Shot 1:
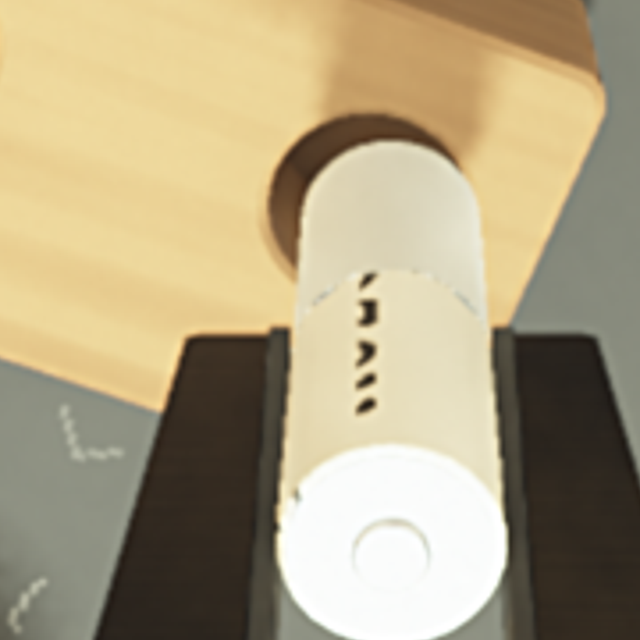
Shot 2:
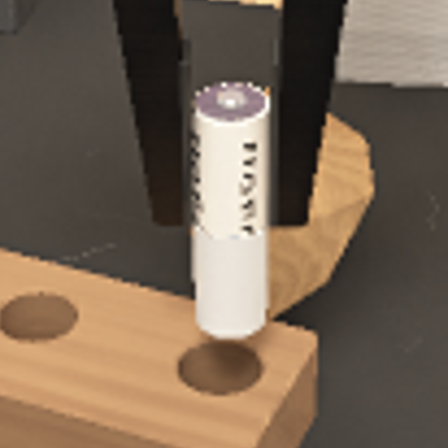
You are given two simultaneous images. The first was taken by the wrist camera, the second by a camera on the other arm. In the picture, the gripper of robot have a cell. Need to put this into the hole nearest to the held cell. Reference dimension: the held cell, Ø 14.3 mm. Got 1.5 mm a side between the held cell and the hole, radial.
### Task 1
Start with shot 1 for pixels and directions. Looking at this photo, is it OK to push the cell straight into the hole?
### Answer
Not yet. Move the cell 2.0 mm to the left and 3.4 mm further from the camera. Then push it straight in.
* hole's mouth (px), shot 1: [367, 210]
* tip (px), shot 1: [391, 221]
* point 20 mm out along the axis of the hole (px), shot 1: [365, 314]
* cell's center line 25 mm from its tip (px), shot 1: [391, 364]
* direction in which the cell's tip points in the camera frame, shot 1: [0.00, -0.38, 0.93]
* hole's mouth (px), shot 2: [220, 364]
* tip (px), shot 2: [230, 317]
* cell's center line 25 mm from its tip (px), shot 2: [230, 215]
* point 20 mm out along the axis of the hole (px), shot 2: [220, 286]
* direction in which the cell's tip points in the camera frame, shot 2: [0.04, 0.75, 0.66]
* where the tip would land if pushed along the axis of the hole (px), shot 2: [230, 354]
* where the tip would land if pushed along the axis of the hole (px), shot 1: [391, 174]
